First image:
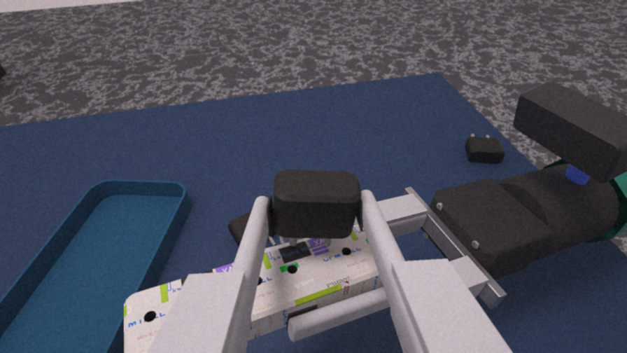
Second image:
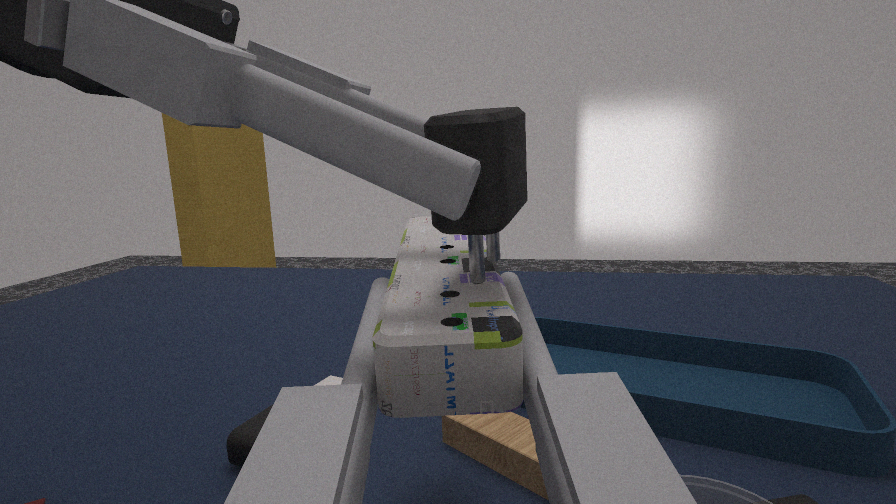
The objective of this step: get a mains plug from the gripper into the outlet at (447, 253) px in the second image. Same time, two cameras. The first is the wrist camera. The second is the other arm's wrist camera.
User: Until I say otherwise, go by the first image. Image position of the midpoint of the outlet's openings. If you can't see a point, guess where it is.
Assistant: [275, 275]
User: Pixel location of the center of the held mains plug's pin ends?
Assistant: [309, 243]
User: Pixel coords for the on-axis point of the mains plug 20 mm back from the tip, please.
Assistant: [312, 220]
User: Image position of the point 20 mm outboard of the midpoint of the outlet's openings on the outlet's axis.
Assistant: [273, 251]
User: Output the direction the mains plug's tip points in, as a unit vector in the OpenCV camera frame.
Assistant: [-0.09, 0.74, 0.67]
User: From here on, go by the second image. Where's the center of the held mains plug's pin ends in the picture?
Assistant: [486, 270]
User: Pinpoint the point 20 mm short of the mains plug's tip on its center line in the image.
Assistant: [483, 207]
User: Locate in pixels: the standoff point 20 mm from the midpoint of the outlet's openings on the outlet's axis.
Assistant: [444, 197]
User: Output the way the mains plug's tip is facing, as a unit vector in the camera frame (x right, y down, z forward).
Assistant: [0.07, 0.95, 0.30]
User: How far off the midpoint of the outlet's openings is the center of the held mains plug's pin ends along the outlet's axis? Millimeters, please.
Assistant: 0.7 mm
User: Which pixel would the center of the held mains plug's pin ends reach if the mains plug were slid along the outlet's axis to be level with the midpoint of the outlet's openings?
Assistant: [486, 273]
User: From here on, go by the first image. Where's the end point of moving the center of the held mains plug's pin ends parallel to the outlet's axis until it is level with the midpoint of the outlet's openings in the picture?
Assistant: [309, 244]
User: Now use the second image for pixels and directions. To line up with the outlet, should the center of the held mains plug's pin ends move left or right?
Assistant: Left
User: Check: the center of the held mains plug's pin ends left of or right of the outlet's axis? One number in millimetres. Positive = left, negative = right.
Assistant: -12.6
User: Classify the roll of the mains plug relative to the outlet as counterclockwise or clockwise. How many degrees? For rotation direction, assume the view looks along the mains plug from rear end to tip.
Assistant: 20° clockwise
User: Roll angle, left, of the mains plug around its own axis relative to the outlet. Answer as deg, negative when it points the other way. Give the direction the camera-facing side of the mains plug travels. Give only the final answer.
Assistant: 20
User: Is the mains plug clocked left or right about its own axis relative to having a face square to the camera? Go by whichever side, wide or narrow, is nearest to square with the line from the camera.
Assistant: Left
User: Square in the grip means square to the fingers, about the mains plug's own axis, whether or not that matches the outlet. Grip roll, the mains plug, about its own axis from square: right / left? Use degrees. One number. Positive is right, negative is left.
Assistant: 0
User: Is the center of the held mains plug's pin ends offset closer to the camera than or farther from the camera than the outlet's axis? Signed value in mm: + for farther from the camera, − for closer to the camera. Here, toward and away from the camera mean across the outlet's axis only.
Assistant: -23.6
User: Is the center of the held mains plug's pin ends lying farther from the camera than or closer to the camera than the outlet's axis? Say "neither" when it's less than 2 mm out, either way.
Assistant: Closer
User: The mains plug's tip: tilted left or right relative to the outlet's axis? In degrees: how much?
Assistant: 2° right
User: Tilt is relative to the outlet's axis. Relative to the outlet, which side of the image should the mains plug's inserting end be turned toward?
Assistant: Left
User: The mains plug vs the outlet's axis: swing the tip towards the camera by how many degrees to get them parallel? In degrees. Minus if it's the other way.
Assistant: 2
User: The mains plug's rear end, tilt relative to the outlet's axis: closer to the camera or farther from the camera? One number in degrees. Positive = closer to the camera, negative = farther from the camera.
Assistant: 2
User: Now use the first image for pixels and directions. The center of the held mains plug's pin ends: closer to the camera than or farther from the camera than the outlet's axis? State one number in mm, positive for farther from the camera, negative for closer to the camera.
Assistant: 19.1
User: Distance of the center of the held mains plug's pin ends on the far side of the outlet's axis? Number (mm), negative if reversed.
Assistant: 19.1
